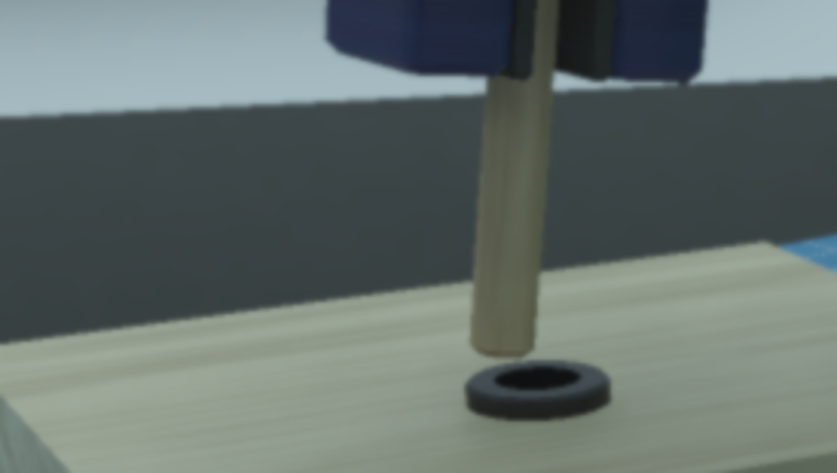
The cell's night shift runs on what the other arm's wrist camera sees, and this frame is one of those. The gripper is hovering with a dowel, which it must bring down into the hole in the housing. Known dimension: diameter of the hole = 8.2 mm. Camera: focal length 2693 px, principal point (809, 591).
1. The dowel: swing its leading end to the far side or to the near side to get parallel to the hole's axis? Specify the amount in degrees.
Far side, 3°
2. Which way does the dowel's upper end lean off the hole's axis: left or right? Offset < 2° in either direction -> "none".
Right
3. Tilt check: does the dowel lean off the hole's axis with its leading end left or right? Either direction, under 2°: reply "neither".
Left
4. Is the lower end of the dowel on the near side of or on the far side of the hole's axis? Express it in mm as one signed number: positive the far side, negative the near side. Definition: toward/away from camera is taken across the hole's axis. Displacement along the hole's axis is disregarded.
-3.1
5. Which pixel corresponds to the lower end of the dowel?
(501, 353)
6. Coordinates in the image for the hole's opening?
(537, 378)
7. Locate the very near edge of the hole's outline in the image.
(538, 390)
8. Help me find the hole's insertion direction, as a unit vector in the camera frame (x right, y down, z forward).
[0.01, 0.94, 0.35]
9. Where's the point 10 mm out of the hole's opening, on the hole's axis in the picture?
(532, 274)
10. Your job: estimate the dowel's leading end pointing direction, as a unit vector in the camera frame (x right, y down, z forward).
[-0.10, 0.96, 0.28]
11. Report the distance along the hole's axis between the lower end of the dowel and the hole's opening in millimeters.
3.4 mm
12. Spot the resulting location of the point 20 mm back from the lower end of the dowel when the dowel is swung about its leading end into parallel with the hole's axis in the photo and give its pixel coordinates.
(489, 137)
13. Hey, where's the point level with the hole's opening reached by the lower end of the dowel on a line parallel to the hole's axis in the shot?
(503, 389)
